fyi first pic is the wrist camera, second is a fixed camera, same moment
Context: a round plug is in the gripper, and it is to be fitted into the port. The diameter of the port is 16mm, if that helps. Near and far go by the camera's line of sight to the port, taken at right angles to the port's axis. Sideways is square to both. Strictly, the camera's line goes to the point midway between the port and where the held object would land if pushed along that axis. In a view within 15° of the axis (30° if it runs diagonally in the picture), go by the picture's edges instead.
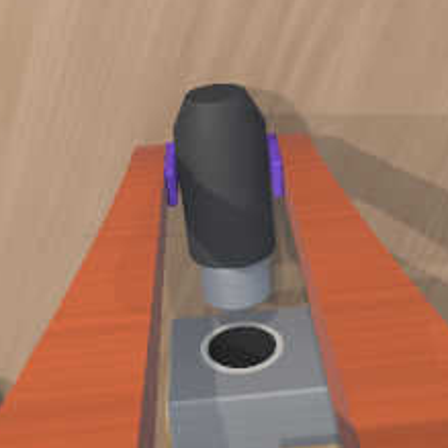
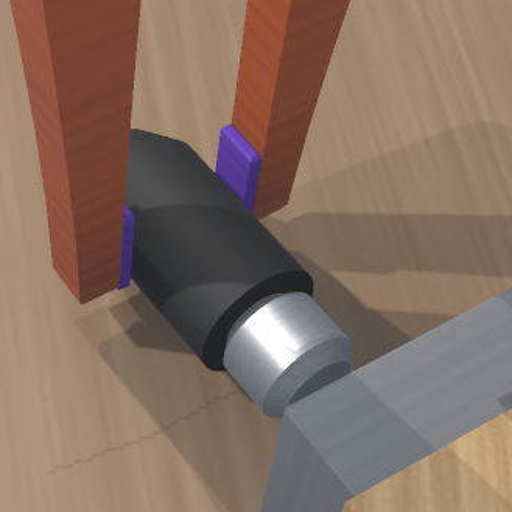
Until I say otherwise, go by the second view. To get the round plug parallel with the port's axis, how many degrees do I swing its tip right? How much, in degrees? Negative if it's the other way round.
-2
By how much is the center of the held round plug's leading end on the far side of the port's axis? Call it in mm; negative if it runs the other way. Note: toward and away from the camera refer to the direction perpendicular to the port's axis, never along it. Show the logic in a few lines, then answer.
The second view: tip at (318, 390), port at (366, 423)
The first view: tip at (238, 299), port at (241, 346)
Let g be the gap along the axis, d the offset away from the second view's camera, and s the offset to the right in the second view
s ≈ -2.1 mm
In the second view it looks 7.7 mm out along the axis: 0.94 g - 0.34 d = 7.7
In the first view it looks 10.7 mm out along the axis: 0.8 g + 0.53 d - 0.27 s = 10.7
Solving: g = 9.8 mm, d = 4.4 mm
Final answer: 4.4
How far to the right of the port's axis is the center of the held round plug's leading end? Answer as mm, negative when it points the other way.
-2.1
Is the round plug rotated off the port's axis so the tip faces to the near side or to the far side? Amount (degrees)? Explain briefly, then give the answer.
Tip at (318, 390)
30 mm back along its center line: (193, 248)
If it were straight, that would be at (197, 244)
The difference has a component of 0.6 px to the far side
At about 3.24 px/mm, that's 0.6 / 3.24 = 0.2 mm
Its tail end leans asin(0.2 / 30) = 0° that way
Final answer: 0°
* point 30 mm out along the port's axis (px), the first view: (232, 233)
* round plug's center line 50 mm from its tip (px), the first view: (215, 95)
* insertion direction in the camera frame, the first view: [0.06, 0.91, 0.40]
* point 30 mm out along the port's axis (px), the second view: (238, 270)
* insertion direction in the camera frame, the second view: [0.52, 0.70, -0.48]
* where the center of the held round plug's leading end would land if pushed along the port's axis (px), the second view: (361, 441)
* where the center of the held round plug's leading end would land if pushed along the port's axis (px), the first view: (241, 334)
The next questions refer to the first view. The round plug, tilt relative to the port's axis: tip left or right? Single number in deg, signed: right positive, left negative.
1
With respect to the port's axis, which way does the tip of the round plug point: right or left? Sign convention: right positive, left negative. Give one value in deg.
1
